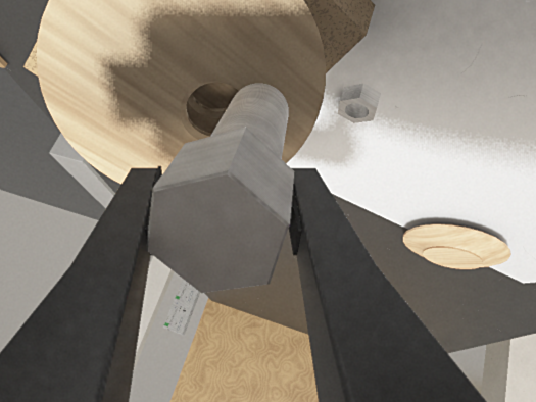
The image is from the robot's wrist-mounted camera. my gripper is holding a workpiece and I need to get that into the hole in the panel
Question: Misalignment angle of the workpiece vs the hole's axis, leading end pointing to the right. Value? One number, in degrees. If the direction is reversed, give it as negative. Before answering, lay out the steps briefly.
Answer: Leading end at [259, 112]
50 mm back along its center line: [234, 180]
If it were straight, that would be at [272, 218]
The difference has a component of 36.9 px to the left
At about 4.27 px/mm, that's 36.9 / 4.27 = 8.6 mm
Its back end leans asin(8.6 / 50) = 10° that way, so its leading end points to the right
Final answer: 10
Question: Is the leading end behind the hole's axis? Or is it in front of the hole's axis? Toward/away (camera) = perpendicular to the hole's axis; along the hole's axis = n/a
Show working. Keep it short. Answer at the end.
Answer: Leading end at [259, 112], hole at [216, 113]
Gap along the axis ≈ 8.1 mm
Pushed straight in, it lands at [257, 100]
Its miss has a component of 10.6 px toward the viewer
Scale that way ≈ 2.54 px/mm
Offset = 10.6 / 2.54 = 4.2 mm
Final answer: in front
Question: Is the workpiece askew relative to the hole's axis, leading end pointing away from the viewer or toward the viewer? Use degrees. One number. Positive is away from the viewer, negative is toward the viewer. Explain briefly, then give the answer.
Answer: Leading end at [259, 112]
50 mm back along its center line: [234, 180]
If it were straight, that would be at [272, 218]
The difference has a component of 34.0 px toward the viewer
At about 3.16 px/mm, that's 34.0 / 3.16 = 10.8 mm
Its back end leans asin(10.8 / 50) = 12° that way, so its leading end points away from the viewer
Final answer: 12
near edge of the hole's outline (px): [214, 85]
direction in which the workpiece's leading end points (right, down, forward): [0.19, -0.49, 0.85]
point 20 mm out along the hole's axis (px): [215, 145]
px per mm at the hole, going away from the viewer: 2.5
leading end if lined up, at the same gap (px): [216, 125]
